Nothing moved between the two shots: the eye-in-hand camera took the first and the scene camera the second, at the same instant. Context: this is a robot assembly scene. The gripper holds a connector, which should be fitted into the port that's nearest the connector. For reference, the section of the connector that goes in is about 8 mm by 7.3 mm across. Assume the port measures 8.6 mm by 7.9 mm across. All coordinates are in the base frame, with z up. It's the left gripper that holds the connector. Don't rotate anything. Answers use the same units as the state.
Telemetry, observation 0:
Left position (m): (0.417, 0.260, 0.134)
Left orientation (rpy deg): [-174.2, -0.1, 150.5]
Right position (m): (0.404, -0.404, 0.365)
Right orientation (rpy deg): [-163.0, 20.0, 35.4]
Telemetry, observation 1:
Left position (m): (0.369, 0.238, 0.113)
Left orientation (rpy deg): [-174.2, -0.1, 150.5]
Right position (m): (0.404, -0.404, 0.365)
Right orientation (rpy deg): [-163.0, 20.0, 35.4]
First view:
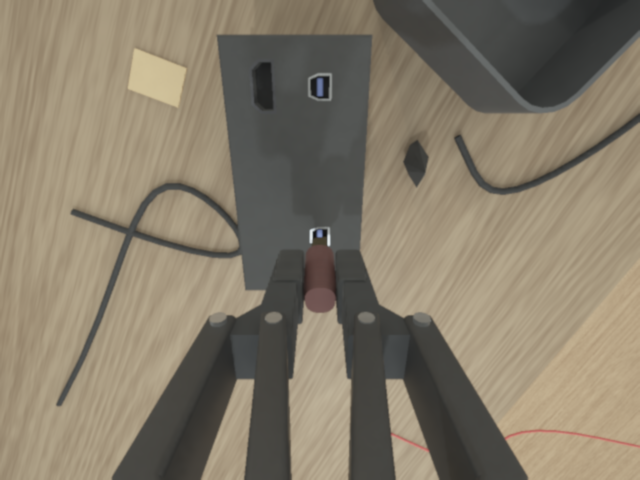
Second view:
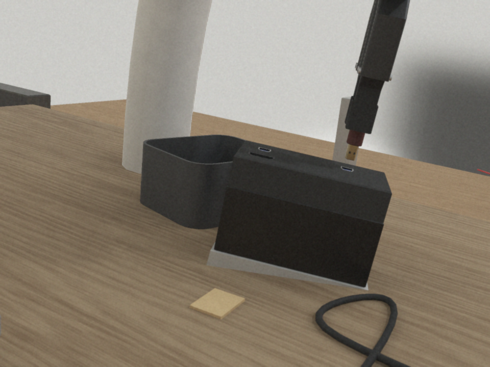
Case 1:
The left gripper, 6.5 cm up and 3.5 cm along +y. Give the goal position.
(0.369, 0.273, 0.178)

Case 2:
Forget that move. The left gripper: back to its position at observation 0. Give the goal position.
(0.417, 0.260, 0.134)
